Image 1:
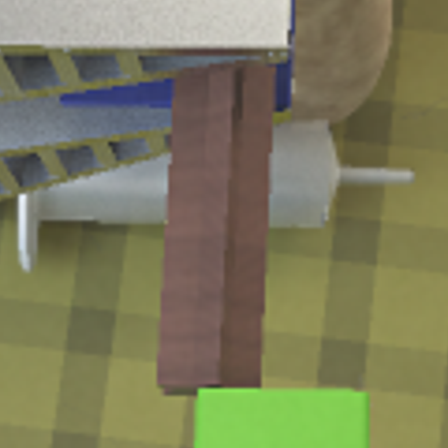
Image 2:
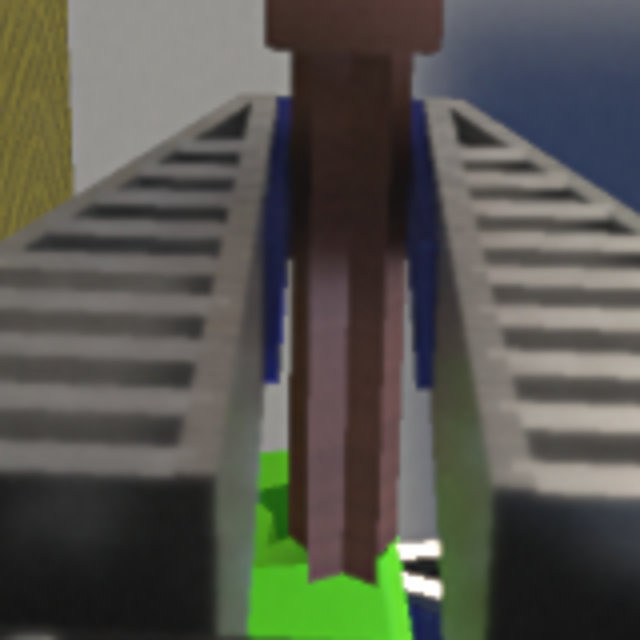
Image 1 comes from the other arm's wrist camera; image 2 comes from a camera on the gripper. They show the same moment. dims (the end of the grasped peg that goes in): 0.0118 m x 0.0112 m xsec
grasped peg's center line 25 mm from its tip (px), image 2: (346, 353)
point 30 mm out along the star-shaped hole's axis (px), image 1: (290, 171)
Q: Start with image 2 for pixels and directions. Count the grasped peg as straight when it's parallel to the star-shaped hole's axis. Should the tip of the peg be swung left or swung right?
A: It should be swung right.
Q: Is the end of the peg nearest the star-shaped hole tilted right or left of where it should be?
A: left
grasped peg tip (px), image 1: (204, 392)
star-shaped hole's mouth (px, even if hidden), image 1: (283, 413)
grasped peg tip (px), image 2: (342, 550)
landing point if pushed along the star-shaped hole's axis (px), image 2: (343, 558)
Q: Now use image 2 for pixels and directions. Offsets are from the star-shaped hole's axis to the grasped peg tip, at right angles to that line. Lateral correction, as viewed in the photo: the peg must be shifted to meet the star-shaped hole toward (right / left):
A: Left
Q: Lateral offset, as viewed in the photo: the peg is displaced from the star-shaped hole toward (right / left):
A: Right
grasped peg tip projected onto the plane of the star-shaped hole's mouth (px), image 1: (203, 401)
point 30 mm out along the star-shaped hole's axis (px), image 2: (270, 279)
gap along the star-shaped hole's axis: 1.0 mm
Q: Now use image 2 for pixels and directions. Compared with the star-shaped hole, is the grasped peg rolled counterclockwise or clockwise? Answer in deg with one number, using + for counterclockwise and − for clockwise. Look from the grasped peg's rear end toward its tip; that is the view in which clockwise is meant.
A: 0.0
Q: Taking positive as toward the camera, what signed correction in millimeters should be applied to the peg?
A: -9.2 mm
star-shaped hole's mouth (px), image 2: (308, 503)
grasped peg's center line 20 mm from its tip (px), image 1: (213, 217)
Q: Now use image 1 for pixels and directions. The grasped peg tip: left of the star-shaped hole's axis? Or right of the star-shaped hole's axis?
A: left
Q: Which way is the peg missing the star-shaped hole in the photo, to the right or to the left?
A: It's missing it to the left.
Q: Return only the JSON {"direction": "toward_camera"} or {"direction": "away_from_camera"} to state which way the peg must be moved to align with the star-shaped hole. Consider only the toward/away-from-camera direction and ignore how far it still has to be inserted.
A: {"direction": "away_from_camera"}
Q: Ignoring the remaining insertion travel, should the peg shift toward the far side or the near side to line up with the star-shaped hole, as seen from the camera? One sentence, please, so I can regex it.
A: It should shift toward the far side.
